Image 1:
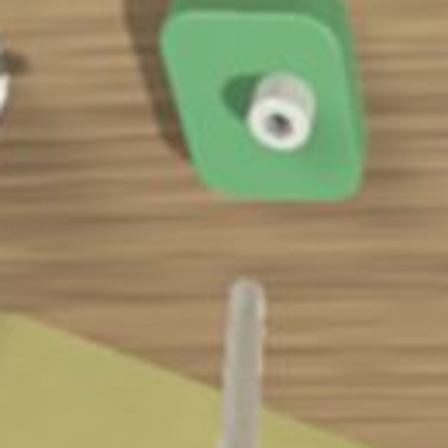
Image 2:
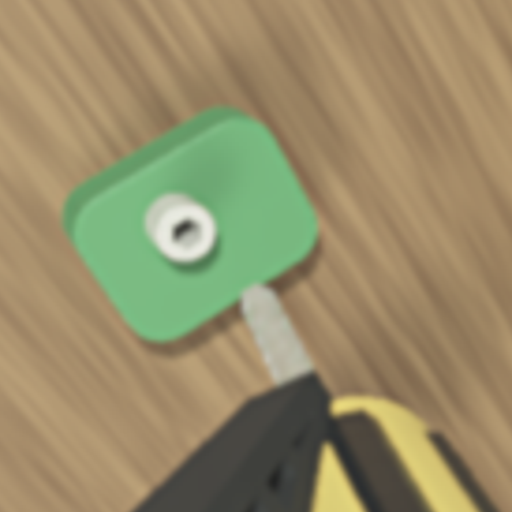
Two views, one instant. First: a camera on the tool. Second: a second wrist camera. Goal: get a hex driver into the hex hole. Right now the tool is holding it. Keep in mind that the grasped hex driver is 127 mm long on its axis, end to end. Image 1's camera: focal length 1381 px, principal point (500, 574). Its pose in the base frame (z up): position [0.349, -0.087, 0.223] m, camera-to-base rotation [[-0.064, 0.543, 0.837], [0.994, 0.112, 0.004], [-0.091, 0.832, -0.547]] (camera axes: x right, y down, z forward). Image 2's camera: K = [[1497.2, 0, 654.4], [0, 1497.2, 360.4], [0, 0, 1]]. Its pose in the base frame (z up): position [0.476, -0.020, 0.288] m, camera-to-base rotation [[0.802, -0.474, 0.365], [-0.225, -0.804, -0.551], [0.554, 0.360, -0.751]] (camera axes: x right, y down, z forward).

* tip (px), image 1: (247, 291)
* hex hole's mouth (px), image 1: (278, 125)
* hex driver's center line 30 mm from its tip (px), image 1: (240, 409)
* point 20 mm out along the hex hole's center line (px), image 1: (257, 200)
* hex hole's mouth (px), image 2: (187, 233)
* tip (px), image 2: (257, 299)
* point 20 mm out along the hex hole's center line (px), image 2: (223, 266)
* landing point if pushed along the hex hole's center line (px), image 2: (175, 223)
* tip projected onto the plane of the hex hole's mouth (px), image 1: (292, 121)

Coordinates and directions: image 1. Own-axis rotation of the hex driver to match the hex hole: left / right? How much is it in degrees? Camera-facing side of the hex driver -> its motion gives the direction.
Hard to tell from this view: somewhere between 22 deg left and 8 deg right. A closer look or another angle would help.

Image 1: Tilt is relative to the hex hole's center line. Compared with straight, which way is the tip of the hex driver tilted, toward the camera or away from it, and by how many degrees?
Away from the camera, 12°

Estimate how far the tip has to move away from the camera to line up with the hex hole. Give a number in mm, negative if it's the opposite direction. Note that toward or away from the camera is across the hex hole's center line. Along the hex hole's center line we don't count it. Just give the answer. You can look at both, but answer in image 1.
2.0

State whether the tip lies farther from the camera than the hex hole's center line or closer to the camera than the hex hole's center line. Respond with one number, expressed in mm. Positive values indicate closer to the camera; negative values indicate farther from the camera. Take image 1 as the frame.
2.0

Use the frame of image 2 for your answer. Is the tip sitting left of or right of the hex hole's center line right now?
left
